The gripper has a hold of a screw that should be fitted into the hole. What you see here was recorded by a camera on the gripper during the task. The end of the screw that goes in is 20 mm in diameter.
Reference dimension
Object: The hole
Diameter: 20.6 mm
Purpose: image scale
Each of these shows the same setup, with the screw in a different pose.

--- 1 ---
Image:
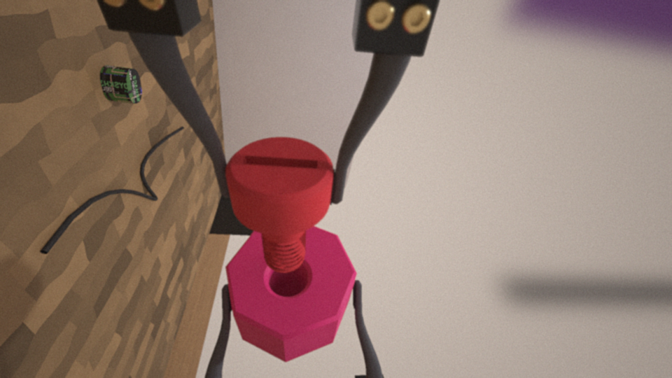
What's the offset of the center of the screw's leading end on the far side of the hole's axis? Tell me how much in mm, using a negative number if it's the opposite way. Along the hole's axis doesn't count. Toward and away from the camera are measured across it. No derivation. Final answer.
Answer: 3.5
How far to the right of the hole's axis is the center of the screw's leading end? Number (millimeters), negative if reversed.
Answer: -1.2
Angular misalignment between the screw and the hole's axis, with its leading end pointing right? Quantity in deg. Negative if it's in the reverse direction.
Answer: 0
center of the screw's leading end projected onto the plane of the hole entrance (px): x=285, y=269
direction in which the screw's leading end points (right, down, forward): [-0.08, 0.75, 0.66]
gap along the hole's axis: 12.8 mm

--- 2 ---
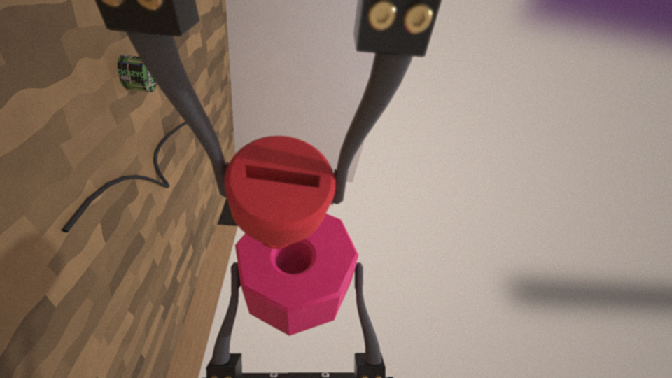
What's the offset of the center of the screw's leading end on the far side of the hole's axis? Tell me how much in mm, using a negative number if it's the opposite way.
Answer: 6.1
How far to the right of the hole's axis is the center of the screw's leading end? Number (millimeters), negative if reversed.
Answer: -8.2
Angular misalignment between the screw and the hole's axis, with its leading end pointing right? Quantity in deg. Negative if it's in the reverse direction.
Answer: -5
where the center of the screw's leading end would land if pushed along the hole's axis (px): x=277, y=246
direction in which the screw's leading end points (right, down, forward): [-0.20, 0.47, 0.86]
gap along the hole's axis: 14.3 mm

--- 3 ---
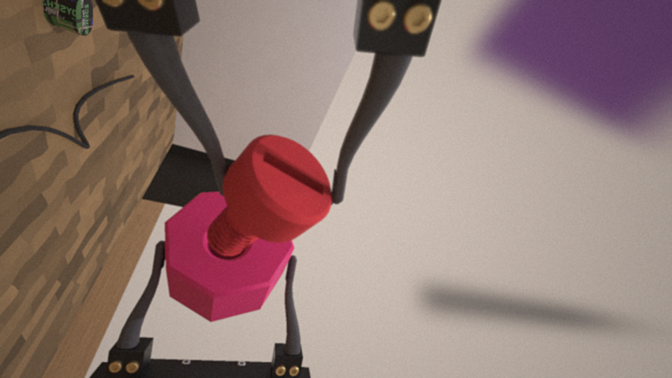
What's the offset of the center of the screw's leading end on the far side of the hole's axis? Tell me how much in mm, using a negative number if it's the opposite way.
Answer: -7.1
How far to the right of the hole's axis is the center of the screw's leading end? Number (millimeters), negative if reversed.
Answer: -1.0
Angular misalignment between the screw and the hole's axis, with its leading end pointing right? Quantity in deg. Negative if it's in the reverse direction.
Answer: -21
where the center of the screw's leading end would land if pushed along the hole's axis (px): x=224, y=251
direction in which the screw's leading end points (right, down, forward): [-0.65, 0.50, 0.58]
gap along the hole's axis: 14.0 mm
